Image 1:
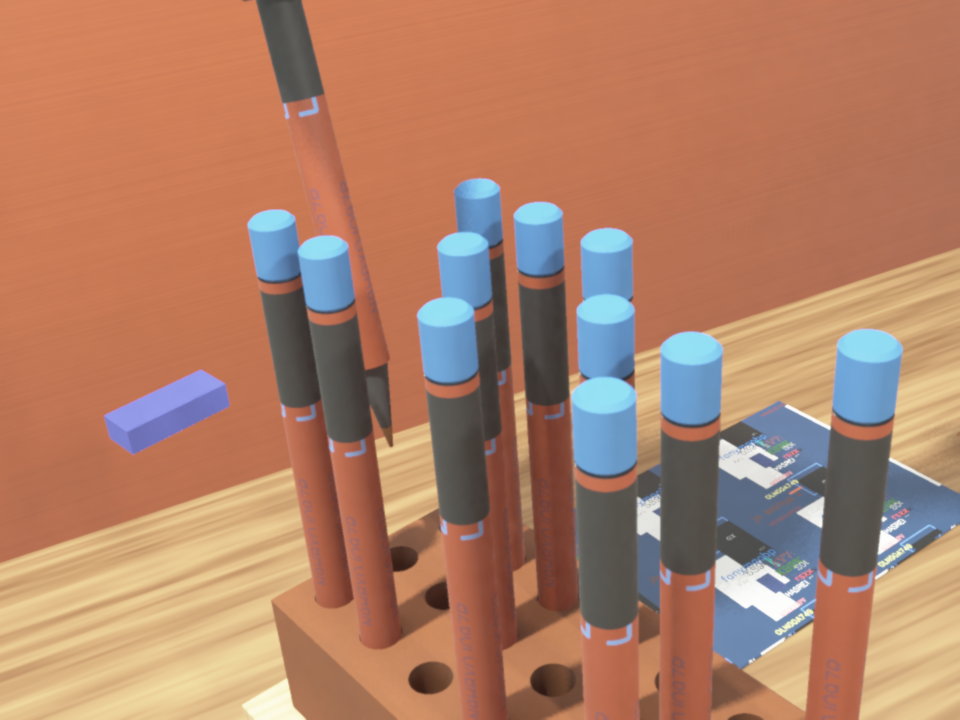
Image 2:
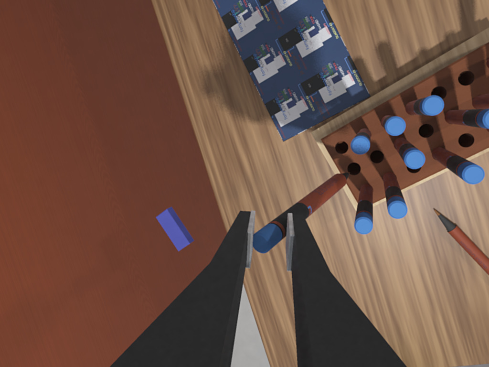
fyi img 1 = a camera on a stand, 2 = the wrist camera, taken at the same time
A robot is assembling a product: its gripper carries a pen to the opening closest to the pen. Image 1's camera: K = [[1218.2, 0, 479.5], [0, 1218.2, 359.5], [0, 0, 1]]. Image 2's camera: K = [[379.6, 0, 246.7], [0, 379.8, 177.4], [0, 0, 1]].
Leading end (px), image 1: (391, 446)
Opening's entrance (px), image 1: (398, 558)
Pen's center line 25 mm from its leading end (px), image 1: (369, 359)
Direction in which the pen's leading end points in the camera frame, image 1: [0.21, 0.93, 0.29]
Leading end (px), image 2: (349, 172)
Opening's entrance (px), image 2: (354, 168)
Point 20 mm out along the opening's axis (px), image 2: (352, 172)
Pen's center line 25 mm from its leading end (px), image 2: (338, 180)
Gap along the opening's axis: 36 mm
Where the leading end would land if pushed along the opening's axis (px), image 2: (351, 166)
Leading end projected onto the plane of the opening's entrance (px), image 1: (405, 553)
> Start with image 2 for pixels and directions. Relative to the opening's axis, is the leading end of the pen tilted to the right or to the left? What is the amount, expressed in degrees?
13 degrees right
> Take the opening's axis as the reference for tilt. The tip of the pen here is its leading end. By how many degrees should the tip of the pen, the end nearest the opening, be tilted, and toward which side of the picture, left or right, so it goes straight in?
13° to the left
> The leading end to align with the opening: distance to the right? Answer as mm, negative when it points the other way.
2
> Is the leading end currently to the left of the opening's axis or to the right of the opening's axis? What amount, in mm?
2 mm left
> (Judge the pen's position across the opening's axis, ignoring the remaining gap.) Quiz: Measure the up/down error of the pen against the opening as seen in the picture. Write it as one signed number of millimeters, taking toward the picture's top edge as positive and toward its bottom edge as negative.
+2 mm
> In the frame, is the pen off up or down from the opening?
up
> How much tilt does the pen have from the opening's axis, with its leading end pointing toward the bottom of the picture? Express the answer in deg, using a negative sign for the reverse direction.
-6
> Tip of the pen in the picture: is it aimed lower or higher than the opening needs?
higher
